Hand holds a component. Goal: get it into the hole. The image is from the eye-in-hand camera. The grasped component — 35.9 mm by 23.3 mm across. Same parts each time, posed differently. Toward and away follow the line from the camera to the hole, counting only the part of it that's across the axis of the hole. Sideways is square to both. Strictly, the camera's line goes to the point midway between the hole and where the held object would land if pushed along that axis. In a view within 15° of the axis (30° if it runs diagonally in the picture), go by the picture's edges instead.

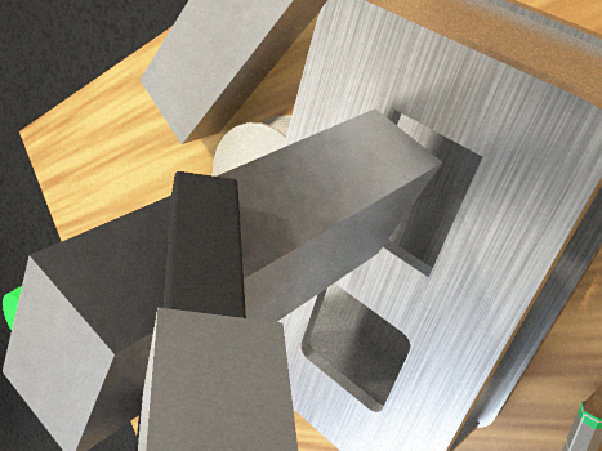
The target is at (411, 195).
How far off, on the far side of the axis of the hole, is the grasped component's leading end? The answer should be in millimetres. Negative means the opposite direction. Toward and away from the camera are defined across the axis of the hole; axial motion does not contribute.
5.8

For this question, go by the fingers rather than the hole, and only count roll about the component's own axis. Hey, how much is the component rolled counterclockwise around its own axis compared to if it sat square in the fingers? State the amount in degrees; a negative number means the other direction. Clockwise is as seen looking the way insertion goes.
-12

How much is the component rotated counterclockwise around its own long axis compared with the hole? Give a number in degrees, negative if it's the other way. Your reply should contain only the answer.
-12

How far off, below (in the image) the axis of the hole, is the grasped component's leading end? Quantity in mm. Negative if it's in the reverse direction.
-7.2

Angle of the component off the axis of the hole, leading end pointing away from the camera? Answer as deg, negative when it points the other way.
2

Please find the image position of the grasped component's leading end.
(376, 183)

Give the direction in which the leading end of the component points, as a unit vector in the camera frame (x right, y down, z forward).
[0.68, -0.33, 0.66]

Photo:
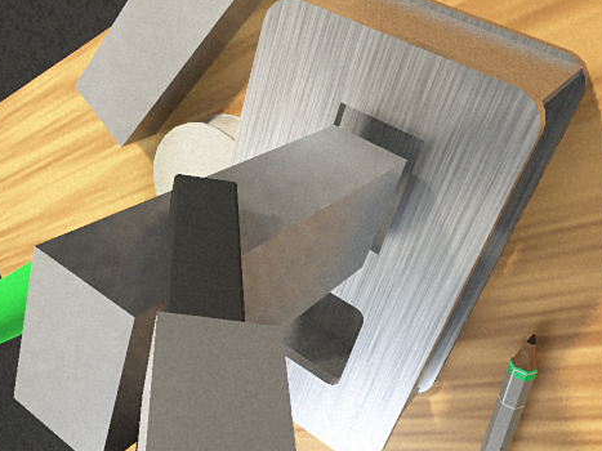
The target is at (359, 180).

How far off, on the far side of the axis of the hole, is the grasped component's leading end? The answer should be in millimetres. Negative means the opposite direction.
-0.3

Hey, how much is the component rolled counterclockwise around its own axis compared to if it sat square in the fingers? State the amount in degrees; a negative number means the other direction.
0

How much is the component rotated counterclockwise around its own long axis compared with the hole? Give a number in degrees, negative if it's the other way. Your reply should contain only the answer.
0

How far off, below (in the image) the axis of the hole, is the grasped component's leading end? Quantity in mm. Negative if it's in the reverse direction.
2.3

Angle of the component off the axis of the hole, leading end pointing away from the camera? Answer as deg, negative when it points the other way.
3

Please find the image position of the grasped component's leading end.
(348, 197)

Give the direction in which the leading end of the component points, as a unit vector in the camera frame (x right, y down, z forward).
[0.59, -0.29, 0.76]

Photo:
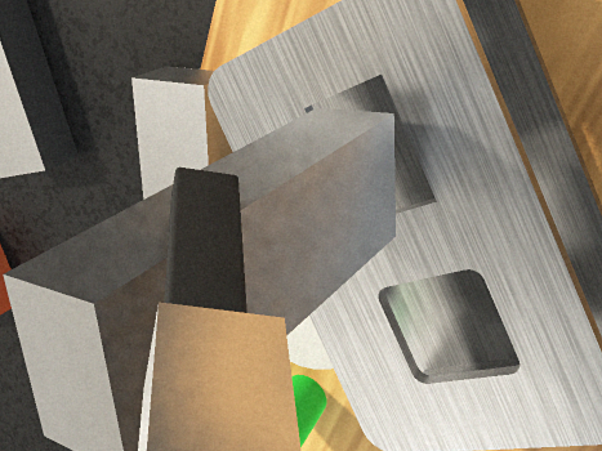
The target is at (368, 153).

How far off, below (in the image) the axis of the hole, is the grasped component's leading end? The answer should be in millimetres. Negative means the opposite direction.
1.3

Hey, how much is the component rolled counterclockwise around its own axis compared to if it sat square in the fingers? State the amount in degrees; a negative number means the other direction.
20

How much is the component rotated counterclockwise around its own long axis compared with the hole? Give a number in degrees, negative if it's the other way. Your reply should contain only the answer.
-24

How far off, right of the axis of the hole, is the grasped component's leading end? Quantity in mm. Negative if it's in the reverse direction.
1.7

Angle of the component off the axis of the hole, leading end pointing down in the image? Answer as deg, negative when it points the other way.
-2

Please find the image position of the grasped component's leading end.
(356, 172)

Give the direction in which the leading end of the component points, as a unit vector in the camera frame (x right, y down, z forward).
[0.61, -0.38, 0.70]

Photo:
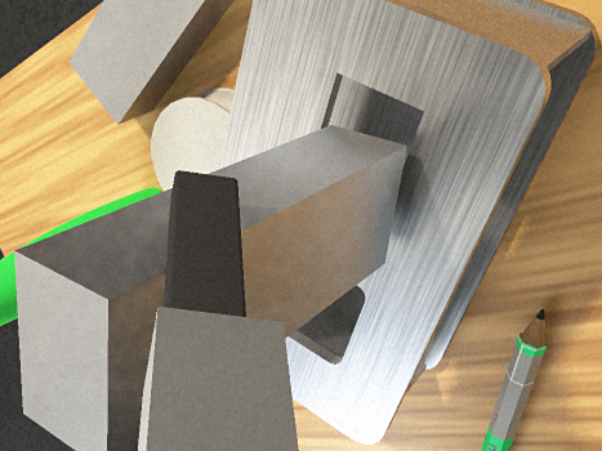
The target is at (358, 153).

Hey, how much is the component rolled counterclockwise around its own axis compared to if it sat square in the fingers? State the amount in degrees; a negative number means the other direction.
11

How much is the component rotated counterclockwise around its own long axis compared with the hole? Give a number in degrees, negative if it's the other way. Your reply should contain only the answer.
11

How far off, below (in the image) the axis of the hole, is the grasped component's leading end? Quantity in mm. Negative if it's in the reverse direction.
9.5

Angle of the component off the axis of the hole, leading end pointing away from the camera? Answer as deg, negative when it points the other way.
3

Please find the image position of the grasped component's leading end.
(358, 194)

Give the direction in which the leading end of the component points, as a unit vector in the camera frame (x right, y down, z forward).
[0.62, -0.29, 0.72]

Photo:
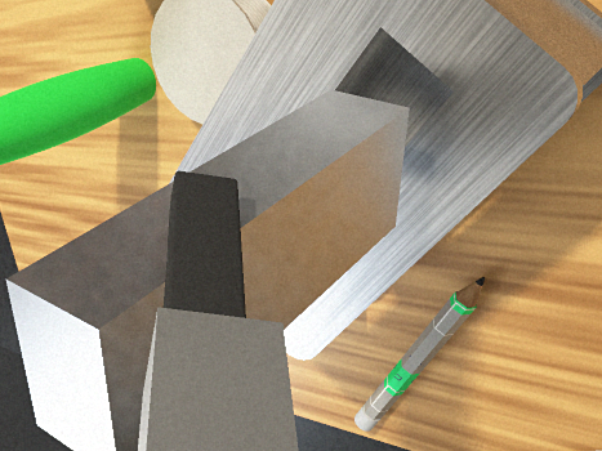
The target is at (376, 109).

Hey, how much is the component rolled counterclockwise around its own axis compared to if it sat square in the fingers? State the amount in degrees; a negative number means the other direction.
12

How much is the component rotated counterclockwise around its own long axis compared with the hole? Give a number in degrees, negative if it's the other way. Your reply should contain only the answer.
31

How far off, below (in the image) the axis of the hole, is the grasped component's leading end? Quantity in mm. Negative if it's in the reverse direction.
9.8

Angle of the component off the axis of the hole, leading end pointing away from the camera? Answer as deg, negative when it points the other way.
-2

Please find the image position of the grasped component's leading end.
(363, 159)

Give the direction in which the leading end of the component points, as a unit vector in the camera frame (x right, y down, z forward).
[0.63, -0.42, 0.66]

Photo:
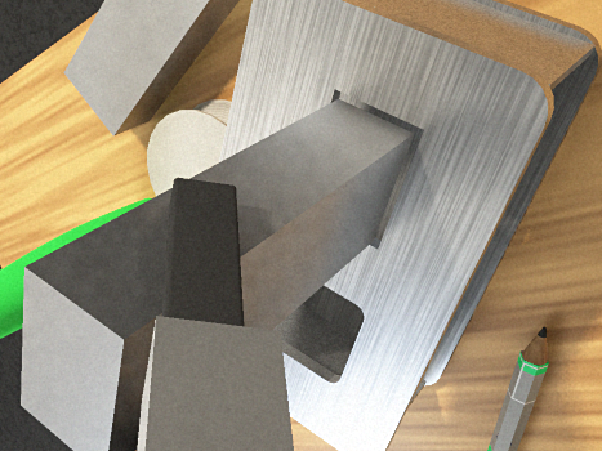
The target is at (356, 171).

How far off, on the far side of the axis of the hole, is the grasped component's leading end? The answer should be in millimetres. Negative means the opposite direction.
0.0

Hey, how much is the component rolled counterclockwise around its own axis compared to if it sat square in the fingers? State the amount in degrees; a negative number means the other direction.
0

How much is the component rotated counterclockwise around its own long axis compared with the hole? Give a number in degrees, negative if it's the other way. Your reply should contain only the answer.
0

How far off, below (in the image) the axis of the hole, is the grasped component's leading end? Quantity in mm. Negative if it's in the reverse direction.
0.0

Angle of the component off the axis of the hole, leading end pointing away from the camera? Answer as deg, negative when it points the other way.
0

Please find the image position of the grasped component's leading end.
(356, 171)

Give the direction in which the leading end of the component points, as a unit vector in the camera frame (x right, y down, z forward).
[0.61, -0.38, 0.70]

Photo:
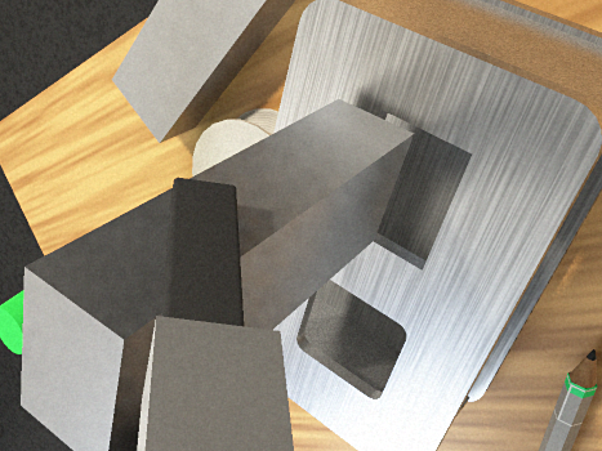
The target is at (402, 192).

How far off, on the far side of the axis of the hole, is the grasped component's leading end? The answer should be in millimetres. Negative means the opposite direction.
5.0

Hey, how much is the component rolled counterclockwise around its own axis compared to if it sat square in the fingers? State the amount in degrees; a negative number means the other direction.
0

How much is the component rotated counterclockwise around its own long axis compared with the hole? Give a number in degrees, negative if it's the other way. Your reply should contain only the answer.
0

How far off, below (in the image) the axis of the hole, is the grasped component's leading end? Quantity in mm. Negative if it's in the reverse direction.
-12.1

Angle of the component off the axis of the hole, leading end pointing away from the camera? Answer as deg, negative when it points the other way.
3

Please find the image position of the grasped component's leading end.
(356, 171)

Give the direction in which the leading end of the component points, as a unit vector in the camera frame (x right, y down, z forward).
[0.61, -0.38, 0.70]

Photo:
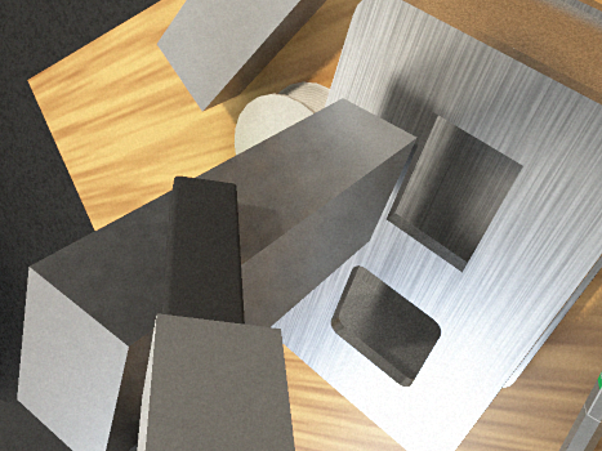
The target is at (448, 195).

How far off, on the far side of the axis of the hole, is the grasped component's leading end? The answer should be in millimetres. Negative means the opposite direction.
11.2

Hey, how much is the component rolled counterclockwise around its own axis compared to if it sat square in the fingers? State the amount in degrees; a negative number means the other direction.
-4

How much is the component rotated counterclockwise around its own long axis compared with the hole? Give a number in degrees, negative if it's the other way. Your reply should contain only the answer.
1

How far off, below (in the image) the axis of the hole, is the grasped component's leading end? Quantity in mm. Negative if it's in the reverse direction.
-19.9

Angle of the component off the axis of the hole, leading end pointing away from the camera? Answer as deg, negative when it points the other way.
9

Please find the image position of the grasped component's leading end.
(356, 171)

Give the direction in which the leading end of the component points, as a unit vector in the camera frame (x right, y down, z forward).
[0.61, -0.38, 0.70]
